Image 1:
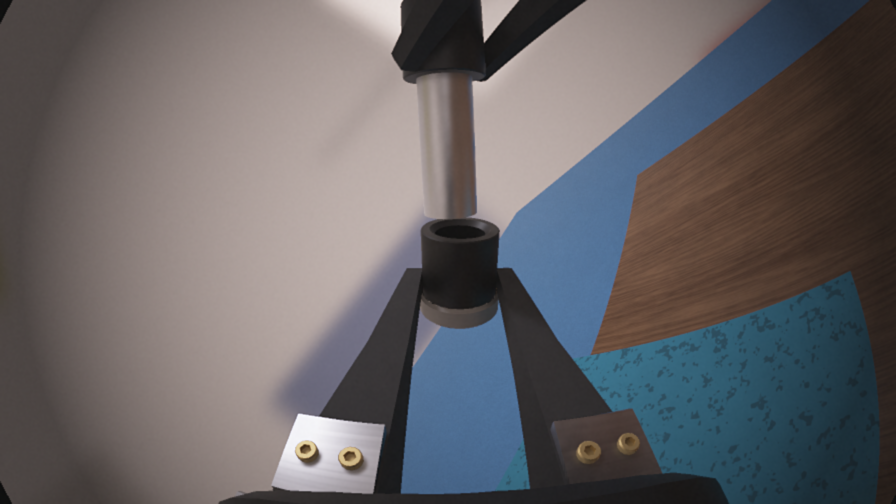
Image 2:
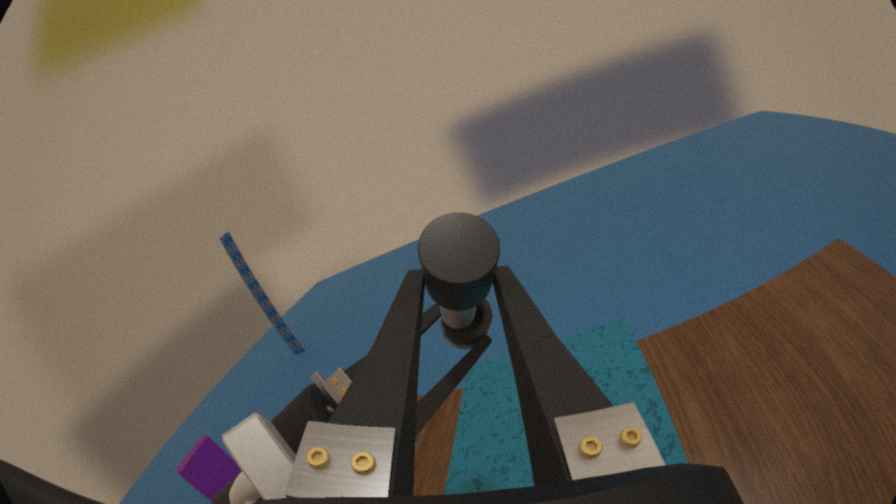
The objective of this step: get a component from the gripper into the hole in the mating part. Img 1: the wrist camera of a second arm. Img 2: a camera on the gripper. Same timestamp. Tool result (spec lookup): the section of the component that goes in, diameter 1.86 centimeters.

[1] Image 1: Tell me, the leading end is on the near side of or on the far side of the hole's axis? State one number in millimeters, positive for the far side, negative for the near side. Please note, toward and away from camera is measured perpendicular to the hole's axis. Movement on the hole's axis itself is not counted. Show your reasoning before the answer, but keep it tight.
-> Image 1: leading end at (450, 212), hole at (460, 228)
Image 2: leading end at (457, 312), hole at (466, 314)
Let g be the gap along the axis, d the offset away from image 1's camera, and s the offset to the right in image 1
s ≈ -3.5 mm
In image 1 it looks 5.4 mm out along the axis: 0.95 g + 0.32 d + 0.01 s = 5.4
In image 2 it looks 0.5 mm out along the axis: 0.22 g + 0.8 d - 0.56 s = 0.5
Solving: g = 7.0 mm, d = -3.7 mm
Final answer: -3.7

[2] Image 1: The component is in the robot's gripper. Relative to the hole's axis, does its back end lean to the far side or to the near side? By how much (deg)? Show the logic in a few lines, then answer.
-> Leading end at (450, 212)
50 mm back along its center line: (443, 69)
If it were straight, that would be at (451, 68)
The difference has a component of 1.1 px to the far side
At about 0.52 px/mm, that's 1.1 / 0.52 = 2.1 mm
Its back end leans asin(2.1 / 50) = 2° that way, so its leading end points to the near side
Final answer: Far side, 2°

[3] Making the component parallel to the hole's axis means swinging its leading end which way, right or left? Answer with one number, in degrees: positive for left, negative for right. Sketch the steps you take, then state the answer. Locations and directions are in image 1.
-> Leading end at (450, 212)
50 mm back along its center line: (443, 69)
If it were straight, that would be at (451, 68)
The difference has a component of 7.4 px left
At about 3.04 px/mm, that's 7.4 / 3.04 = 2.4 mm
Its back end leans asin(2.4 / 50) = 3° that way, so its leading end points right
Final answer: 3
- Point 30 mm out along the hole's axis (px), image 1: (461, 146)
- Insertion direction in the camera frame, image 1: [0.00, 0.92, 0.39]
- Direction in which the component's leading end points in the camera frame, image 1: [0.04, 0.94, 0.35]
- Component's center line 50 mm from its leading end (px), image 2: (458, 276)
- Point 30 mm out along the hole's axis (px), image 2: (469, 301)
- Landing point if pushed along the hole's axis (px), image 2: (457, 315)
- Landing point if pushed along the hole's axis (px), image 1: (450, 231)
